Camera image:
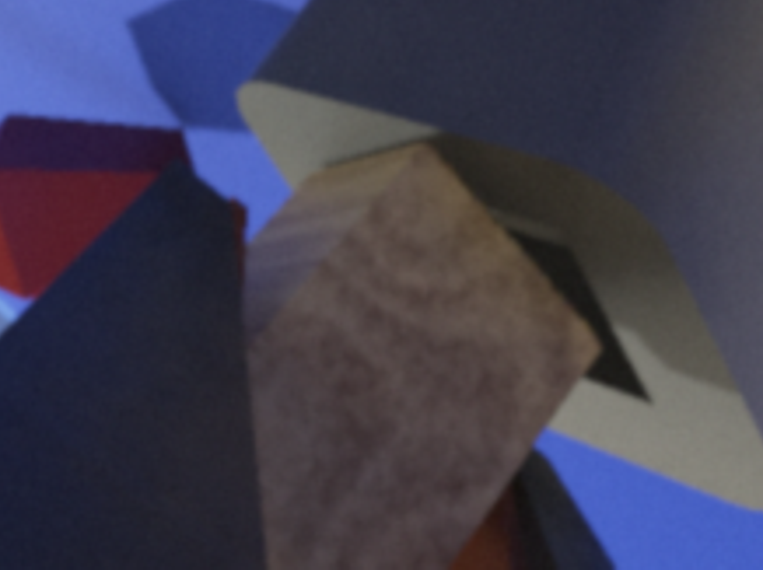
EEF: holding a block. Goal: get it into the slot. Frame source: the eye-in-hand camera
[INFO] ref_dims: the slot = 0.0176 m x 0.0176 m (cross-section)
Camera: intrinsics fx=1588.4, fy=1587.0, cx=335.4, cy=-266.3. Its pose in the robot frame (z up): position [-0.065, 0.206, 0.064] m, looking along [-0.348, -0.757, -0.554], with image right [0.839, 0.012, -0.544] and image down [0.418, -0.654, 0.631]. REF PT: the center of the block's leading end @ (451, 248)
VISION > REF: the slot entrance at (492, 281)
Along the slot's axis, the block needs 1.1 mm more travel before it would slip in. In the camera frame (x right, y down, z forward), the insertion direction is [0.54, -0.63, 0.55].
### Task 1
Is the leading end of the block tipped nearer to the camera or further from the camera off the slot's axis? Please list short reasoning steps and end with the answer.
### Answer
Leading end at (451, 248)
10 mm back along its center line: (351, 373)
If it were straight, that would be at (365, 387)
The difference has a component of 1.7 px nearer to the camera
At about 5.11 px/mm, that's 1.7 / 5.11 = 0.3 mm
Its back end leans asin(0.3 / 10) = 2° that way, so its leading end points further from the camera
Final answer: Further
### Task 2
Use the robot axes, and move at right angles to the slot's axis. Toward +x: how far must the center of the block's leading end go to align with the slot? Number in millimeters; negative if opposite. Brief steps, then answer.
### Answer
Move to the right ≈ 3.2 mm, along [0.99, -0.14, 0.00]
Move further from the camera ≈ 3.3 mm, along [-0.14, -0.99, 0.00]
x: 3.2 × 0.99 + 3.3 × -0.14 = 2.7 mm
Final answer: 2.7
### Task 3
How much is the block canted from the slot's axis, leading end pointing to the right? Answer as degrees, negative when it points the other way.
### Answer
6
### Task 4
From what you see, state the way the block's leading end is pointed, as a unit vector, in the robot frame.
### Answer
[0.10, -0.05, -0.99]
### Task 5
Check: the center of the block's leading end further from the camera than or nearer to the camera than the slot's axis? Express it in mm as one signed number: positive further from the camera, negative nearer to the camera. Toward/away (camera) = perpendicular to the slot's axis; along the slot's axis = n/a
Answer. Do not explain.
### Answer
-3.3
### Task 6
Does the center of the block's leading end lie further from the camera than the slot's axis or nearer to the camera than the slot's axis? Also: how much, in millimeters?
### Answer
Nearer, 3.3 mm
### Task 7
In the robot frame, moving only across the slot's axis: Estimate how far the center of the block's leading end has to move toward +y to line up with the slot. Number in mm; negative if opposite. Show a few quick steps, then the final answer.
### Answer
Move to the right ≈ 3.2 mm, along [0.99, -0.14, 0.00]
Move further from the camera ≈ 3.3 mm, along [-0.14, -0.99, 0.00]
y: 3.2 × -0.14 + 3.3 × -0.99 = -3.7 mm
Final answer: -3.7
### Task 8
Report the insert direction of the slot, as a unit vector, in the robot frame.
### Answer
[0.00, 0.00, -1.00]
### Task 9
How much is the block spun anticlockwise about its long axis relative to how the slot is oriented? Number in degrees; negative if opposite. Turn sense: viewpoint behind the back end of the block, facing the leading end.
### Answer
30
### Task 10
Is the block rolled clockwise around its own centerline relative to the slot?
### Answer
No
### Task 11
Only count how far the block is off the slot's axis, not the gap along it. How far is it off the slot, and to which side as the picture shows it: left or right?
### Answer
3.2 mm to the left
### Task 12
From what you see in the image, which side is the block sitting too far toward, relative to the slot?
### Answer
The left
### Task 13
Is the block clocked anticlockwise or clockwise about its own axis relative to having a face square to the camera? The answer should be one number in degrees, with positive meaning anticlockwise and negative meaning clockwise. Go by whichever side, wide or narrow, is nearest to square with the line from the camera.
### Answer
-19
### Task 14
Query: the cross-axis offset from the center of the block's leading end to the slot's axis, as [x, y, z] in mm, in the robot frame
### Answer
[2.7, -3.7, 0.0]
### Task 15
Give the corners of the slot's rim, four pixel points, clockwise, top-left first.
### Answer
(335, 162), (560, 230), (654, 405), (436, 323)
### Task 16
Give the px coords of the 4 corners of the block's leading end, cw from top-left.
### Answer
(322, 172), (430, 143), (596, 335), (468, 341)
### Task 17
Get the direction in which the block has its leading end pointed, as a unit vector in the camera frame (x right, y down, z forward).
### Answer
[0.63, -0.55, 0.55]
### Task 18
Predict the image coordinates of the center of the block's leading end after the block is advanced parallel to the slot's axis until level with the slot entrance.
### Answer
(459, 235)
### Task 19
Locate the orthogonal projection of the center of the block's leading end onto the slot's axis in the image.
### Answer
(484, 295)
